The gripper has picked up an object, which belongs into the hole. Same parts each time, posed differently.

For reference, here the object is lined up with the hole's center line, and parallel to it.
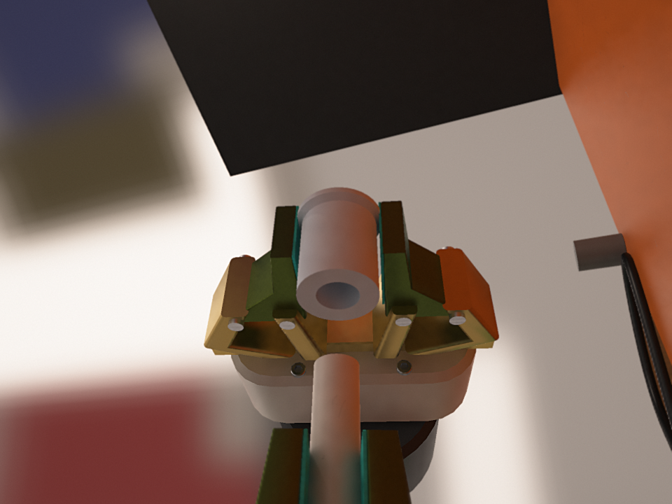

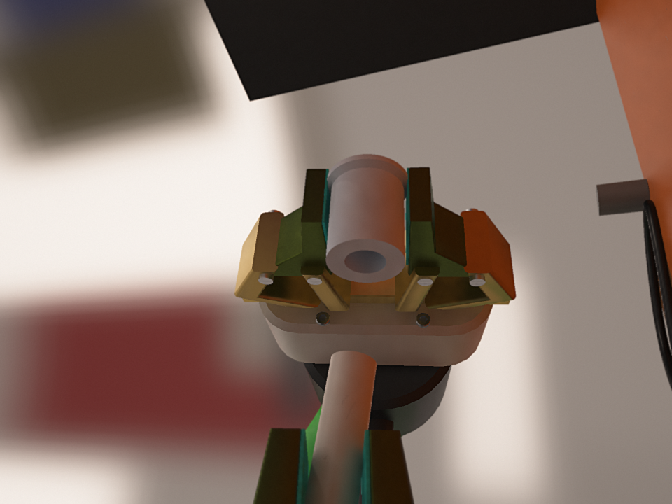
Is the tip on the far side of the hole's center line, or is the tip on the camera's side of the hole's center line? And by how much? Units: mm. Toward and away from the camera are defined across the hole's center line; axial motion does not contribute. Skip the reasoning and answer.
6.0 mm to the camera's side
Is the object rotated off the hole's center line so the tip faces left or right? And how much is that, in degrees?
6.2° right
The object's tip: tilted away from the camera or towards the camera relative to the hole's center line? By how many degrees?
2.1° away
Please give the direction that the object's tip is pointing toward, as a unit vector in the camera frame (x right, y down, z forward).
[0.17, -0.79, 0.59]

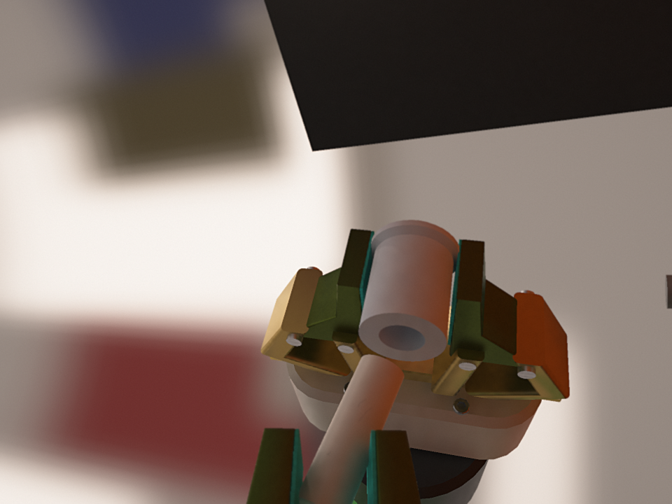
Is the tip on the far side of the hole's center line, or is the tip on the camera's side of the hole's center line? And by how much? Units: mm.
3.5 mm to the camera's side
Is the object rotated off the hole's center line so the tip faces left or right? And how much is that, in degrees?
13.1° right
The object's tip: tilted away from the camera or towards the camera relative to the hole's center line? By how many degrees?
3.3° towards
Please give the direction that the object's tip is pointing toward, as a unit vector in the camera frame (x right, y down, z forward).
[0.42, -0.73, 0.54]

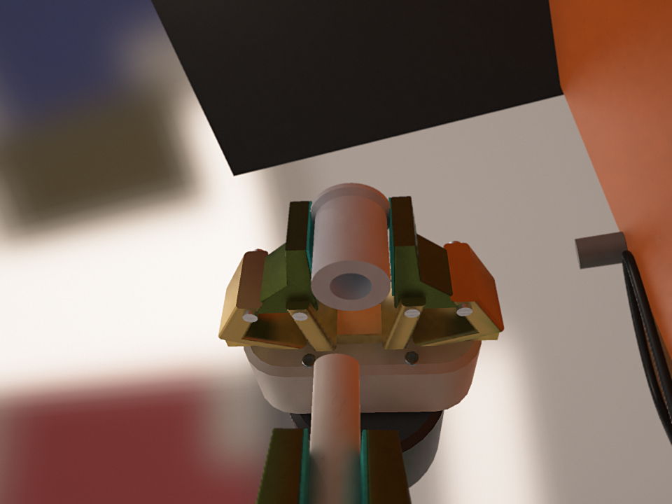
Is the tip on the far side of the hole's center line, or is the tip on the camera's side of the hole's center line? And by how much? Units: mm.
3.0 mm to the camera's side
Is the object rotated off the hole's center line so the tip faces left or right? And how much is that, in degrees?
0.1° left
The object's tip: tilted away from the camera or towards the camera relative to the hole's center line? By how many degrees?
0.1° towards
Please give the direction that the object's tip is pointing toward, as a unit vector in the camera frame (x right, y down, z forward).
[0.02, -0.73, 0.68]

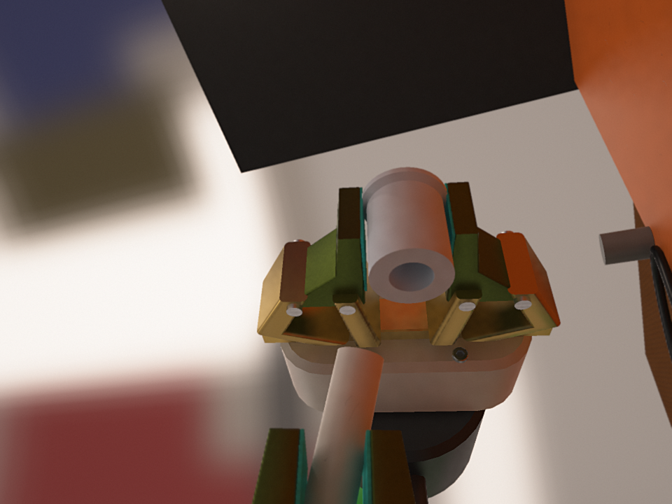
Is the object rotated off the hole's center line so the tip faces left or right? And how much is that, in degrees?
13.4° right
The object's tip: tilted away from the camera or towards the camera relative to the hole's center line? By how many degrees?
14.9° towards
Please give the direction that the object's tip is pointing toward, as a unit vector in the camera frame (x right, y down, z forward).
[0.22, -0.87, 0.43]

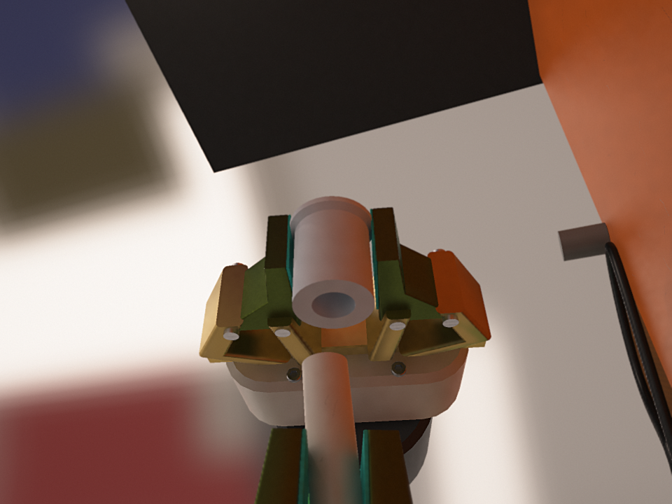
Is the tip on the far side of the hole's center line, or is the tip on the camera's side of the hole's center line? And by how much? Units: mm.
3.7 mm to the camera's side
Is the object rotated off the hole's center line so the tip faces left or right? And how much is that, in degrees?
3.7° left
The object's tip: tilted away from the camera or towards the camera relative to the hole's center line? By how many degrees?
1.6° towards
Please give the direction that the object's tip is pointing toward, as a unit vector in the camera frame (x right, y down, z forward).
[-0.09, -0.76, 0.64]

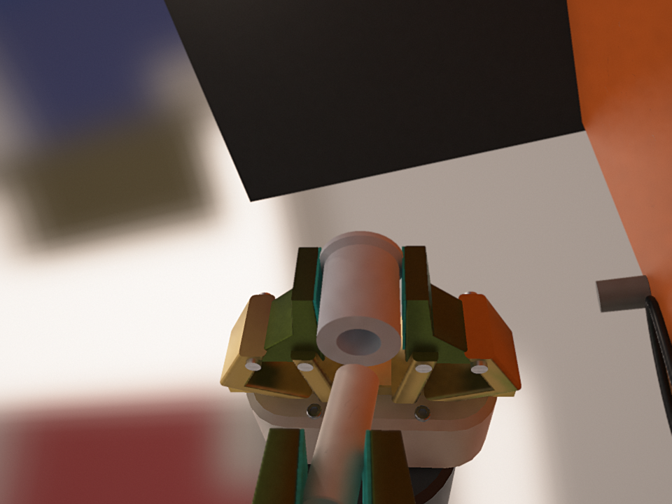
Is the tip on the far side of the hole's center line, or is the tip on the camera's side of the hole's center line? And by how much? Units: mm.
1.5 mm to the camera's side
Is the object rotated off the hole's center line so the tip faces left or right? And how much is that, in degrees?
8.3° right
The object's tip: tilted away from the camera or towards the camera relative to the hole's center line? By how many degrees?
8.9° away
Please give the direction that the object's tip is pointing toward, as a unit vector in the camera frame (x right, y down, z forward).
[0.21, -0.57, 0.79]

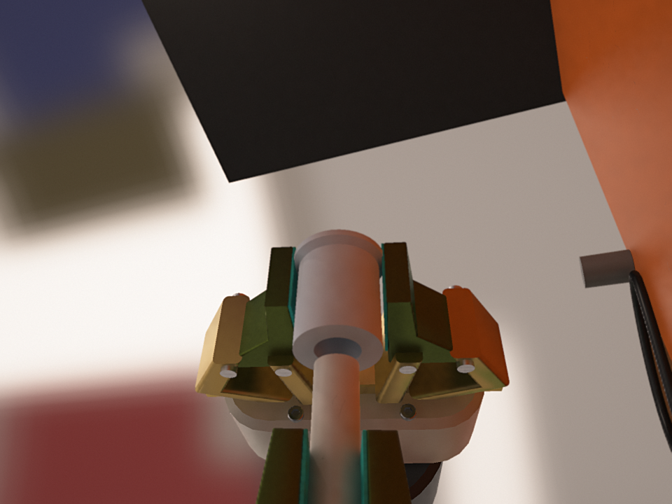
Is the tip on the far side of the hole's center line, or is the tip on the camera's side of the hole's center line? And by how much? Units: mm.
0.0 mm
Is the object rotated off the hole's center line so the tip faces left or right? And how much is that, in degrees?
0.0°
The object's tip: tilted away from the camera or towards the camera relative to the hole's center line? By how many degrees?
0.0°
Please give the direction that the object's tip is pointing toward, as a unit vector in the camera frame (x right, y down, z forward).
[0.02, -0.73, 0.68]
